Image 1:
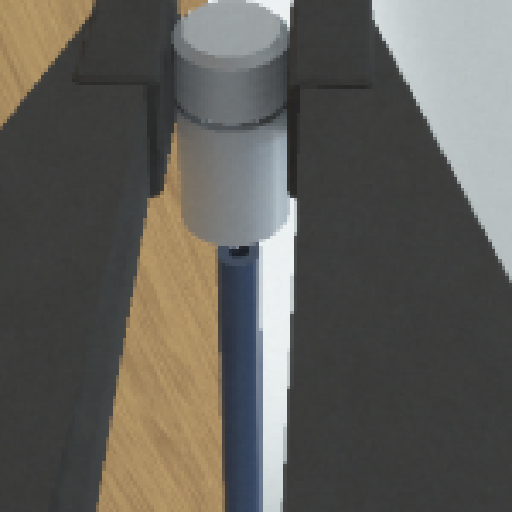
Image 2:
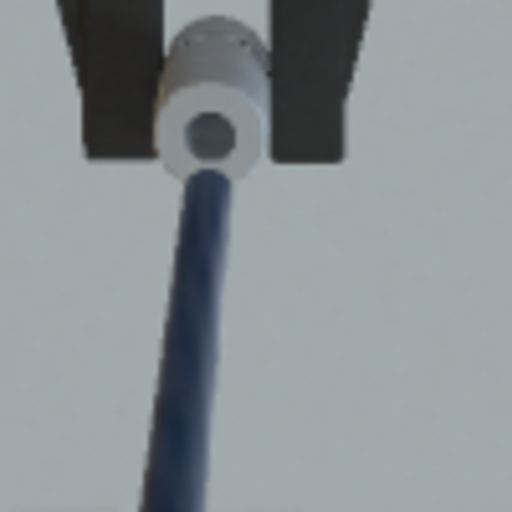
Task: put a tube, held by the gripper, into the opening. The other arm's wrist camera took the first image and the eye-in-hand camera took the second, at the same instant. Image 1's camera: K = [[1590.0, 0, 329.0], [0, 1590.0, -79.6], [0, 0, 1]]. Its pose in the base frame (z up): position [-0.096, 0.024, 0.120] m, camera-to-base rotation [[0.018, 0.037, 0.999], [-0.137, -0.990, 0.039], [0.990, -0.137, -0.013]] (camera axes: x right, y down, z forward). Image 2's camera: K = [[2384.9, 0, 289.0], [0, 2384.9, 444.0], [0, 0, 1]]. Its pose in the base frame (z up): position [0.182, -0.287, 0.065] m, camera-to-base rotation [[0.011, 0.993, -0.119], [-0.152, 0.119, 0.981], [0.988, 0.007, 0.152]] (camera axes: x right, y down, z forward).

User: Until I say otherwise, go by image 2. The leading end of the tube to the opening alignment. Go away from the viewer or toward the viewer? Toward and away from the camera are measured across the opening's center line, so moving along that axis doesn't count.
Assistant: Toward

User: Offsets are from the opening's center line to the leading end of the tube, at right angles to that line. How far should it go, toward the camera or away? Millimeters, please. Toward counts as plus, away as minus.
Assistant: +3.4 mm

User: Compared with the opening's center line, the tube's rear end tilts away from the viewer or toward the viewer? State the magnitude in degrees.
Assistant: 0.0°

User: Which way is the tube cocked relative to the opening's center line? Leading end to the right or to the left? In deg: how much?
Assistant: Right, 0.3°

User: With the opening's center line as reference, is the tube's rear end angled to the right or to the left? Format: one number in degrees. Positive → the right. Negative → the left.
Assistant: -0.3
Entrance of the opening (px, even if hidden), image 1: (235, 210)
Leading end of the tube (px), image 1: (239, 250)
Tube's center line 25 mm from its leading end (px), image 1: (241, 381)
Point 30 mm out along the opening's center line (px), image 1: (239, 374)
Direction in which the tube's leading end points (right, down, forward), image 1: [0.02, -0.85, -0.52]
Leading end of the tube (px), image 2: (208, 192)
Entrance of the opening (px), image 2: (210, 137)
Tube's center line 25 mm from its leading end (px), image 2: (199, 272)
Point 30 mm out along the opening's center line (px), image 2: (200, 227)
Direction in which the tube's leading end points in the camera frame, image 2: [0.01, -0.45, 0.89]
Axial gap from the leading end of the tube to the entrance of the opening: 10.0 mm
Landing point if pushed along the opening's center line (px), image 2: (211, 163)
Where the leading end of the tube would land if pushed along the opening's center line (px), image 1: (237, 193)
